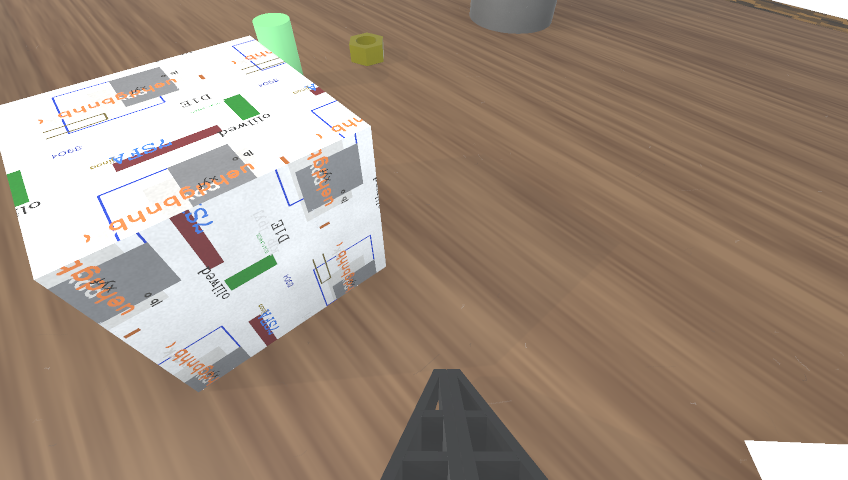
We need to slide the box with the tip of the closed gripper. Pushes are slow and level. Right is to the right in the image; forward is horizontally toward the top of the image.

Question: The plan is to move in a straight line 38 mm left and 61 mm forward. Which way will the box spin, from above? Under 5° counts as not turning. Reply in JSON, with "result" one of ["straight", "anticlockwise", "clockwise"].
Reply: {"result": "anticlockwise"}
